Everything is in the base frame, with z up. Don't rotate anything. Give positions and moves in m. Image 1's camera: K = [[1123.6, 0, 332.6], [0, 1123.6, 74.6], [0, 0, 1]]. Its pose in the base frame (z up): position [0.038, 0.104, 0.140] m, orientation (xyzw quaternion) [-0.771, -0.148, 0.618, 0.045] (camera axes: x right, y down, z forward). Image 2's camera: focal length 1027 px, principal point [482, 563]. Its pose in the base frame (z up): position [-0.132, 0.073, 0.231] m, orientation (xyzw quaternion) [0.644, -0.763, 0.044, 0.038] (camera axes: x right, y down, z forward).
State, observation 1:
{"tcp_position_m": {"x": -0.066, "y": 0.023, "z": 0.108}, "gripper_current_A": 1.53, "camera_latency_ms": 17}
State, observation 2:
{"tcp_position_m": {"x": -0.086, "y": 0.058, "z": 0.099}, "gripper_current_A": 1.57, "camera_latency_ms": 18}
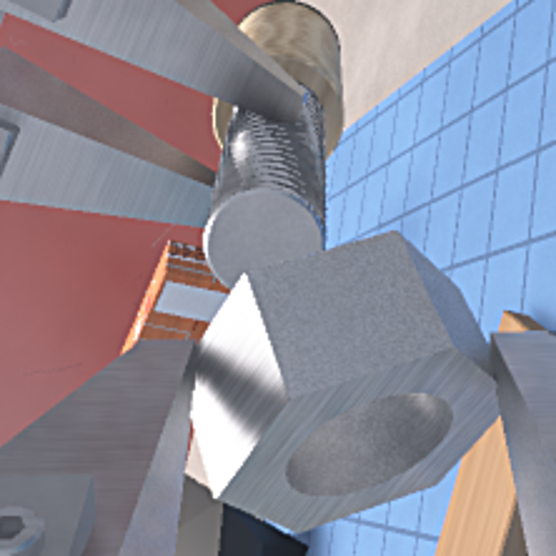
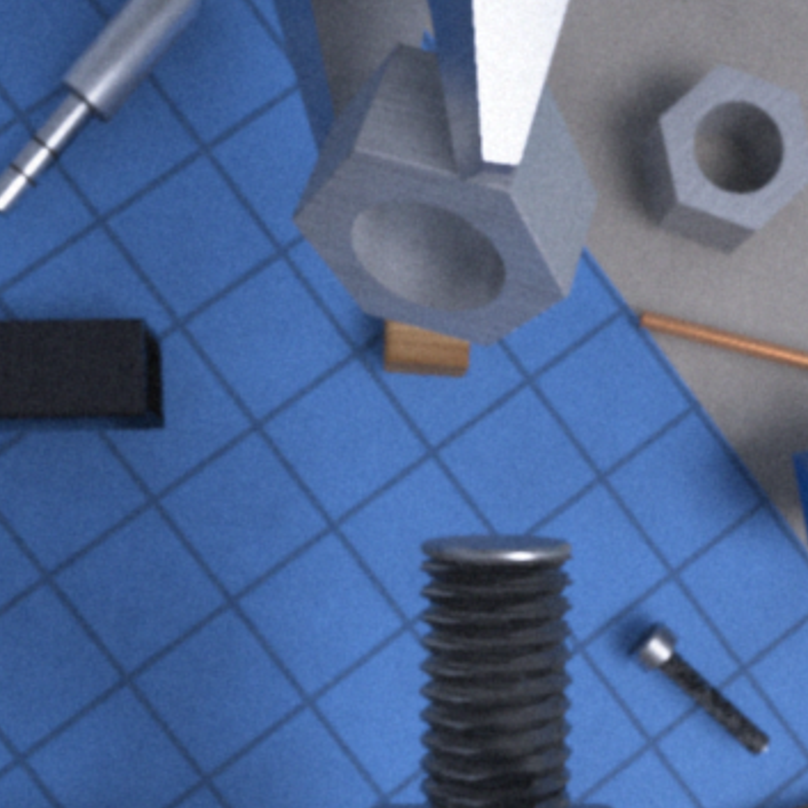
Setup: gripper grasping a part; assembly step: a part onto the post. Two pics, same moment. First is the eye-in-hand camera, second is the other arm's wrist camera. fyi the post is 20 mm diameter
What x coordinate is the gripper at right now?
-0.086 m

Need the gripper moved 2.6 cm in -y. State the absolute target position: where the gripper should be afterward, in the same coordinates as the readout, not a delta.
{"x": -0.086, "y": 0.032, "z": 0.099}
